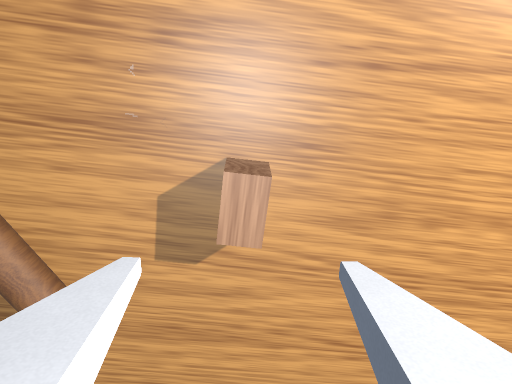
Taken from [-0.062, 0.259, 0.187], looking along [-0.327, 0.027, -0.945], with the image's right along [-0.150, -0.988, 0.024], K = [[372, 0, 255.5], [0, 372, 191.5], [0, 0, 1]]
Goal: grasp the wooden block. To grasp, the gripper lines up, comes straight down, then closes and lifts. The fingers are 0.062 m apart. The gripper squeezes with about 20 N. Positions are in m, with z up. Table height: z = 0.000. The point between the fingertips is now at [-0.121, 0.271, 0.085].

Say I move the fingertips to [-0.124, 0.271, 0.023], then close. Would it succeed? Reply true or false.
true

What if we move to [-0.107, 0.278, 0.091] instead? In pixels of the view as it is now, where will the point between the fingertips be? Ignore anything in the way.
[206, 240]
